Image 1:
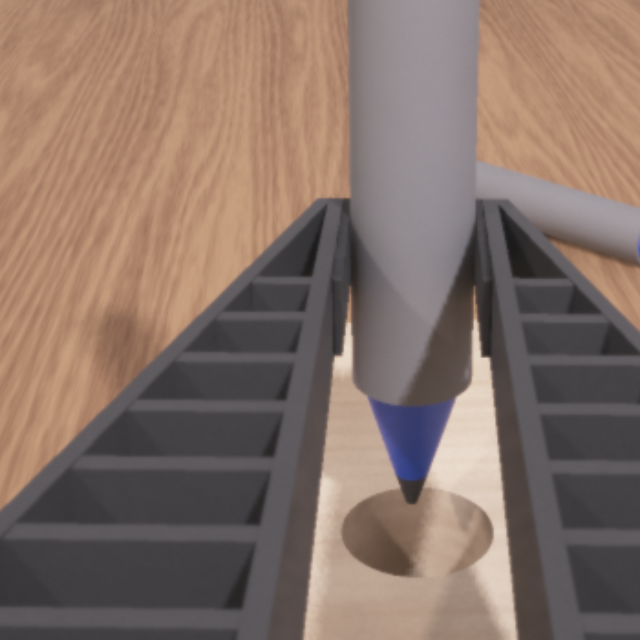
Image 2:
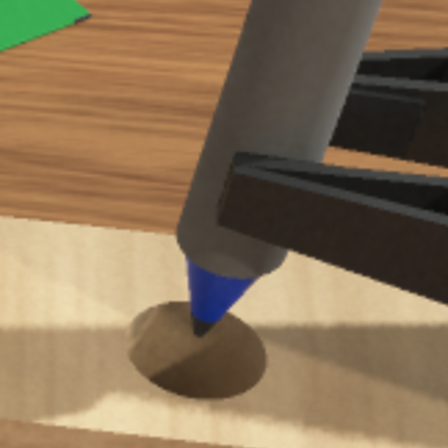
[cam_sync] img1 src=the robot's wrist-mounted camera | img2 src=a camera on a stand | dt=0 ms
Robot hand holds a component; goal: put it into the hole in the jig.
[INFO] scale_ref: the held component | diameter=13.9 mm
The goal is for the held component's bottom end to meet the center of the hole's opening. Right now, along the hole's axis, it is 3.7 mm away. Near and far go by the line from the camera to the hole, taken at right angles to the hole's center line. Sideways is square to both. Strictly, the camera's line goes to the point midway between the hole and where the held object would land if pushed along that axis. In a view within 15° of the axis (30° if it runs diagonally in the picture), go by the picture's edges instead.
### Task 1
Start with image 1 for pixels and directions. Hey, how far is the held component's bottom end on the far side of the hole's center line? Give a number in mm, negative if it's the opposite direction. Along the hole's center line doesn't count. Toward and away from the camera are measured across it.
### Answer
+0.5
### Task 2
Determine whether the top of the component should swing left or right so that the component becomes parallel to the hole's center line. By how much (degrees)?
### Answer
0 deg
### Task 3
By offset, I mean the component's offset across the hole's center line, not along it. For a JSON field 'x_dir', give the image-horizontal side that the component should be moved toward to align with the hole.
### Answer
right
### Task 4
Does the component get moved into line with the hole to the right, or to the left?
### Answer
right
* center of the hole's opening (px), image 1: (417, 530)
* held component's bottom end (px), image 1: (411, 501)
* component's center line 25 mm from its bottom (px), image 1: (412, 310)
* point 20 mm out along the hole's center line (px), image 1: (418, 380)
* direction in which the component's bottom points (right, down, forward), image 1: [0.00, 0.95, 0.31]
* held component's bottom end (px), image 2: (198, 333)
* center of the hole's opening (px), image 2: (195, 349)
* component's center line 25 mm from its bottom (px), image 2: (248, 191)
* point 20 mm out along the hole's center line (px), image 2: (234, 239)
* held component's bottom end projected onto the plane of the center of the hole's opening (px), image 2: (191, 353)
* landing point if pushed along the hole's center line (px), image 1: (411, 527)
